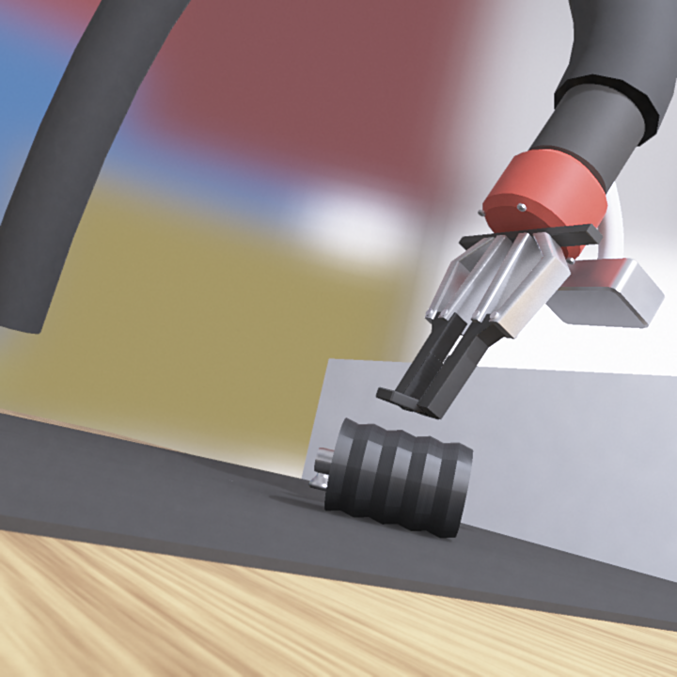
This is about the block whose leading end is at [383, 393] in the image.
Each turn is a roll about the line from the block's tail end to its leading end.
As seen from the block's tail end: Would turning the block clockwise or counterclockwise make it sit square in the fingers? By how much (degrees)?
clockwise, 1 degree
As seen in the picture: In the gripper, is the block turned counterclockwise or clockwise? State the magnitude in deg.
clockwise, 1 degree
